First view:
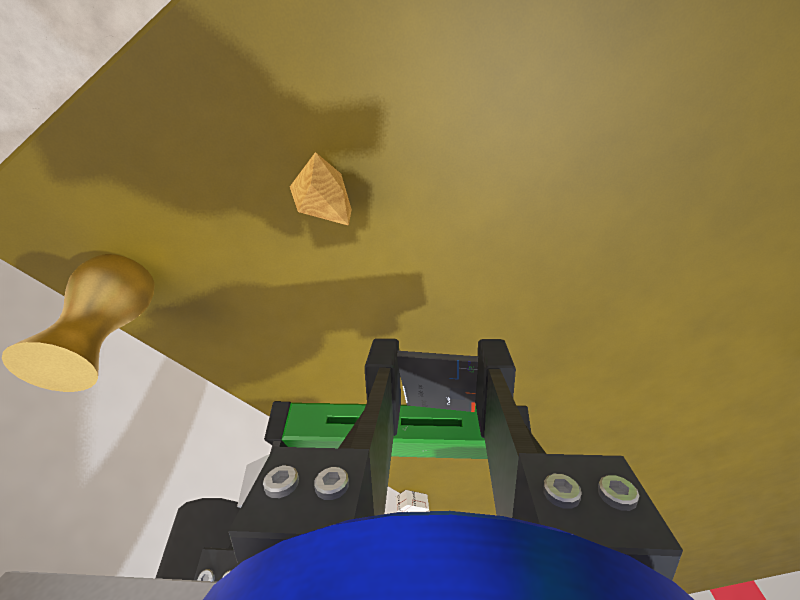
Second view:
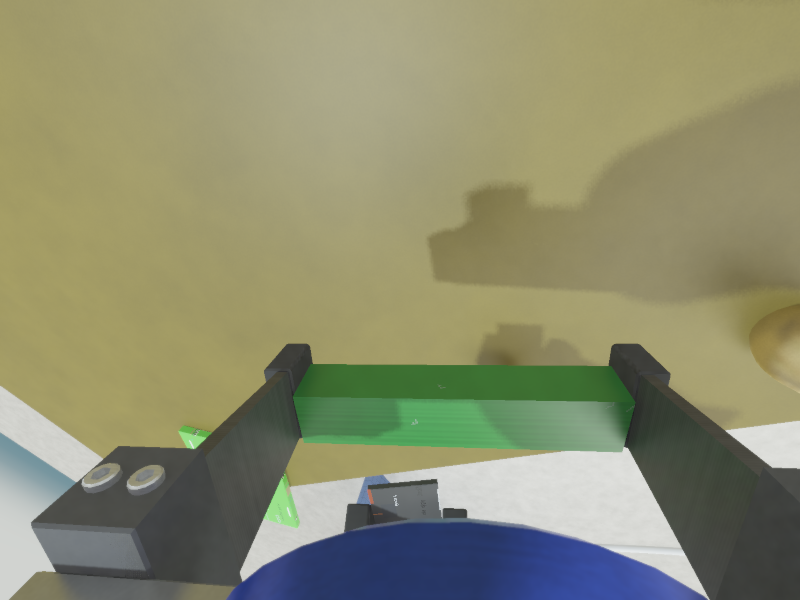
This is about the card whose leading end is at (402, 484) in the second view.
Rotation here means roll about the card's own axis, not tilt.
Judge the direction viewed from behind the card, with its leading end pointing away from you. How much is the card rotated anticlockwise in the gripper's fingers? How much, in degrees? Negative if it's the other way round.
-6.3
